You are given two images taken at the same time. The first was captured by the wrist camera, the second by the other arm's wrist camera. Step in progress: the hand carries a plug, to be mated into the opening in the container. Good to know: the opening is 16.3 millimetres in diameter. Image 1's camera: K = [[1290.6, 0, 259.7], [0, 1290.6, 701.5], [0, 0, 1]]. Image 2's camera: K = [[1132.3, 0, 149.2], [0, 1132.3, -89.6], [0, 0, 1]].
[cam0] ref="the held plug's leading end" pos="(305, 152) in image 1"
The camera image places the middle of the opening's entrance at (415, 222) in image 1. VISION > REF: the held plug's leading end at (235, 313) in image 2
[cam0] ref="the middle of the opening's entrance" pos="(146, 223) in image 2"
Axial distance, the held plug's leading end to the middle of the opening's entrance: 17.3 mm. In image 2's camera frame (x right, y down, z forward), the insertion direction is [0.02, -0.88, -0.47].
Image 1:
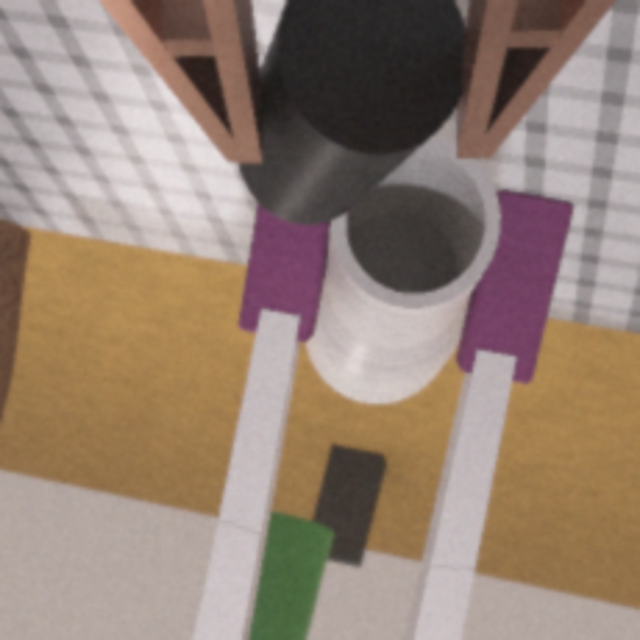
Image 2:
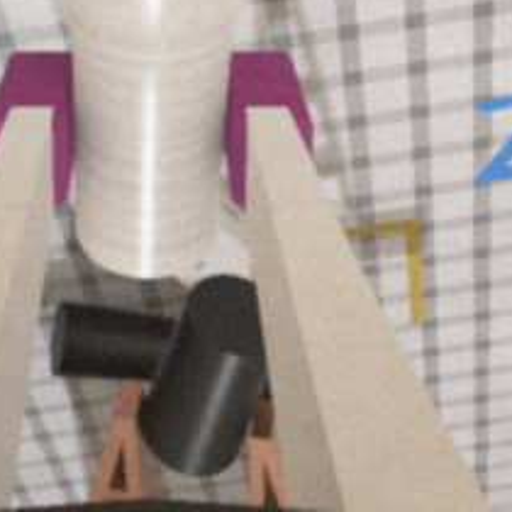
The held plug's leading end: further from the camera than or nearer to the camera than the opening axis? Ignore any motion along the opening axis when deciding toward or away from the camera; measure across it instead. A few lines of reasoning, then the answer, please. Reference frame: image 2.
Image 2: leading end at (235, 313), opening at (146, 223)
Image 1: leading end at (305, 152), opening at (415, 222)
Let g be the gap along the axis, d the offset away from image 2's camera, and s the offset to the right in image 2
s ≈ 13.2 mm
In image 2 it looks 12.2 mm out along the axis: 0.72 g - 0.69 d + 0.04 s = 12.2
In image 1 it looks 2.9 mm out along the axis: 0.26 g + 0.94 d - 0.21 s = 2.9
Solving: g = 17.4 mm, d = 1.2 mm
=> further
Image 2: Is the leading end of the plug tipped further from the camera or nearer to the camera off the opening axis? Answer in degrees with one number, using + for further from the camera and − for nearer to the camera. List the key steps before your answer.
Leading end at (235, 313)
20 mm back along its center line: (201, 399)
If it were straight, that would be at (228, 406)
The difference has a component of 2.8 px further from the camera
At about 5.54 px/mm, that's 2.8 / 5.54 = 0.5 mm
Its back end leans asin(0.5 / 20) = 1° that way, so its leading end points nearer to the camera
=> -1
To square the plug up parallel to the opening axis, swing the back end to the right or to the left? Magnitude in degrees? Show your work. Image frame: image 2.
Leading end at (235, 313)
20 mm back along its center line: (201, 399)
If it were straight, that would be at (228, 406)
The difference has a component of 26.6 px to the left
At about 6.52 px/mm, that's 26.6 / 6.52 = 4.1 mm
Its back end leans asin(4.1 / 20) = 12° that way, so its leading end points to the right
=> 12 degrees right
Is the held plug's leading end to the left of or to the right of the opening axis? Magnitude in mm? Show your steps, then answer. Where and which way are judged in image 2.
Leading end at (235, 313), opening at (146, 223)
Gap along the axis ≈ 17.3 mm
Pushed straight in, it lands at (242, 223)
Its miss has a component of 95.6 px to the right
Scale that way ≈ 7.27 px/mm
Offset = 95.6 / 7.27 = 13.1 mm
=> 13.1 mm right
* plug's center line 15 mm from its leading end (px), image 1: (340, 101)
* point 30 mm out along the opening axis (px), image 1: (444, 138)
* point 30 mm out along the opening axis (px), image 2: (142, 373)
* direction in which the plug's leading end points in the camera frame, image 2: [0.22, -0.84, -0.49]
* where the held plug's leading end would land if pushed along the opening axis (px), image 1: (304, 198)
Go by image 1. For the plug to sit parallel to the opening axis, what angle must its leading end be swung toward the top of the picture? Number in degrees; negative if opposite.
0
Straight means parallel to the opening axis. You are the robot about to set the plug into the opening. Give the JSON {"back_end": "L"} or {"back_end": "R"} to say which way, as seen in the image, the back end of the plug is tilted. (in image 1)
{"back_end": "R"}
